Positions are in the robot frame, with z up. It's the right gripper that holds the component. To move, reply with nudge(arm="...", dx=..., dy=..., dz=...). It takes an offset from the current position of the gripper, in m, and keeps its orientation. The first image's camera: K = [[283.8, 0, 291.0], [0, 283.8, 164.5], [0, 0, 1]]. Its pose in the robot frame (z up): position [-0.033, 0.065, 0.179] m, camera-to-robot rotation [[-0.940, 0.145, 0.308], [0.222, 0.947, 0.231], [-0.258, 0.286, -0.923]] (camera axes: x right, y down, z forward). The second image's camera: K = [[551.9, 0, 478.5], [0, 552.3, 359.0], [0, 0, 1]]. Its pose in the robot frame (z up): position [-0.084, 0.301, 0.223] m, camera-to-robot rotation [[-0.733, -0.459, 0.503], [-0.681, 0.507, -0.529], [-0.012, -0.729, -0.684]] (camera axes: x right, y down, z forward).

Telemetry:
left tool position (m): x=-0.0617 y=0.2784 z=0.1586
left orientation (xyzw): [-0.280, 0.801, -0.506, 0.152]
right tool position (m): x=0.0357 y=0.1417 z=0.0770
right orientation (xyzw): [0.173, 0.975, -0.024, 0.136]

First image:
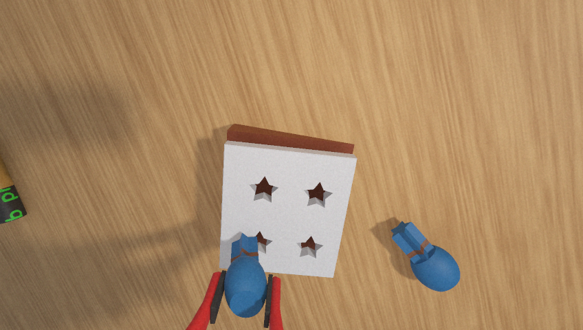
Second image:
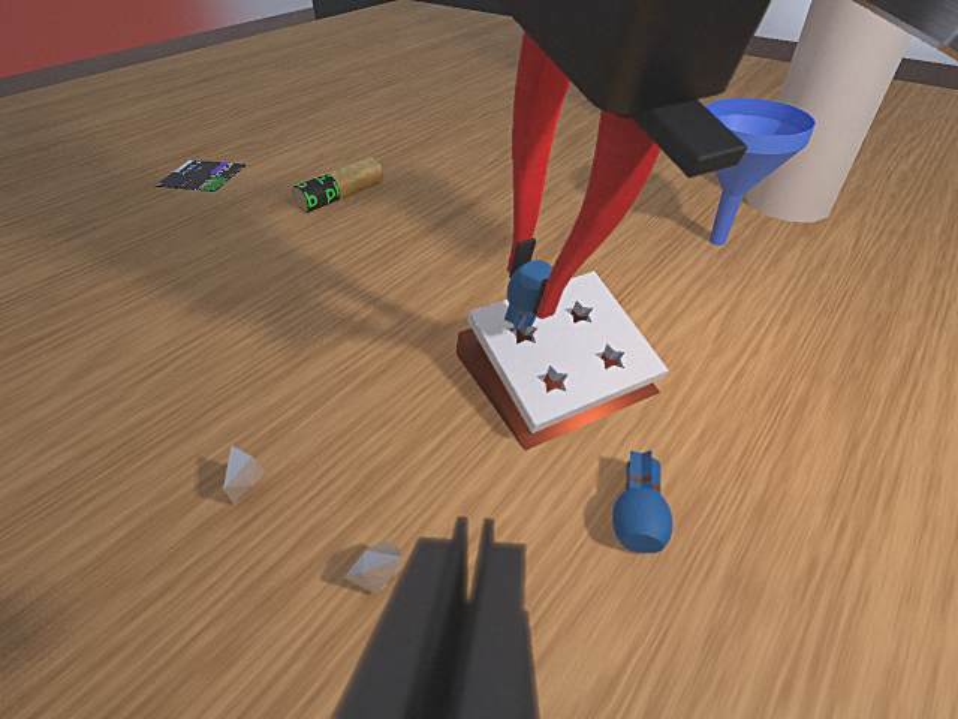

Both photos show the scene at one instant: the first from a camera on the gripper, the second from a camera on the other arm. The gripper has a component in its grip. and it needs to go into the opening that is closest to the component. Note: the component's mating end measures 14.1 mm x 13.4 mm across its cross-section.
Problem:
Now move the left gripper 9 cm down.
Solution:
nudge(arm="left", dx=0.0000, dy=0.0000, dz=-0.0900)
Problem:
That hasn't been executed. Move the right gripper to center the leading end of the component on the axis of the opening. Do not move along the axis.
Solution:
nudge(arm="right", dx=-0.0063, dy=0.0031, dz=-0.0020)
